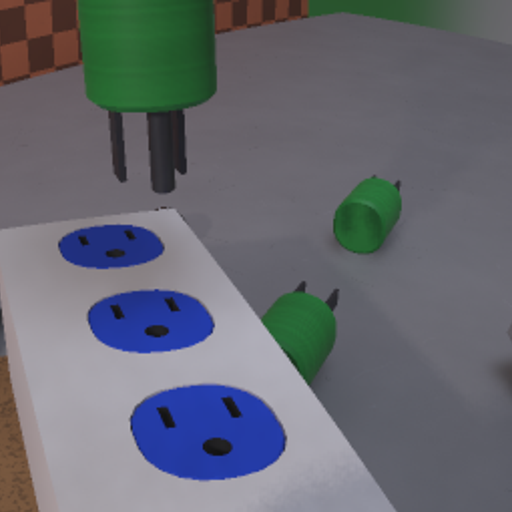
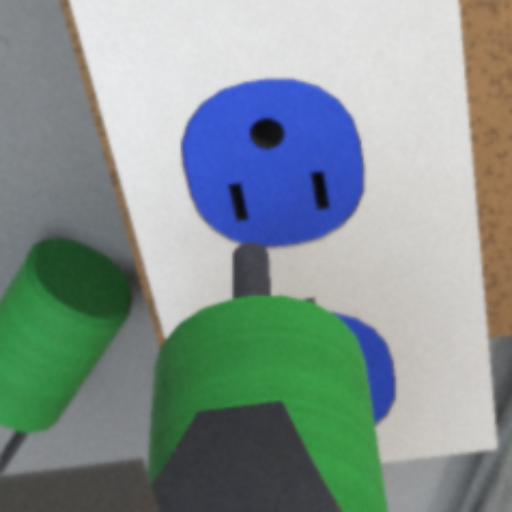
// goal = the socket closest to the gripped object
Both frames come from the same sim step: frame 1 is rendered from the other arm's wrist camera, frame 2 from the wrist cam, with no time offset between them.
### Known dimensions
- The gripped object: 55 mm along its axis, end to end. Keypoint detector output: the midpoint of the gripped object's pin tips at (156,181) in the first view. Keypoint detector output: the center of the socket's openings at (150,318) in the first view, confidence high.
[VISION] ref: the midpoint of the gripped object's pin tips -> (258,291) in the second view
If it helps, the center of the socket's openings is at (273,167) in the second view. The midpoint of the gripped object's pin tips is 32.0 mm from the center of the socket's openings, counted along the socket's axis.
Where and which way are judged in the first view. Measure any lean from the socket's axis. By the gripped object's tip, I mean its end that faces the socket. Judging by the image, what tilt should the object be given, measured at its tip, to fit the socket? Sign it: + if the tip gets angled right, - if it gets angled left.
-2°
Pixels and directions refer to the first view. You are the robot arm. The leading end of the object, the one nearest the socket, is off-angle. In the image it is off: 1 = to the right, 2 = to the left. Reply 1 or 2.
1
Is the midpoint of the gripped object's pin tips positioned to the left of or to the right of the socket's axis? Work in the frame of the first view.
Right
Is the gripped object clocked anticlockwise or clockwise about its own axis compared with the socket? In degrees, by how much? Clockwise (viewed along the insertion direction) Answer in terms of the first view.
0°
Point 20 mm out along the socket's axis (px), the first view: (148,235)
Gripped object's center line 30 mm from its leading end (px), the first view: (146,38)
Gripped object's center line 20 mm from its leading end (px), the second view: (262,390)
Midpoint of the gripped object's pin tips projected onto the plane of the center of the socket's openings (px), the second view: (261,169)
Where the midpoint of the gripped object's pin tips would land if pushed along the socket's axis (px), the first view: (158,317)
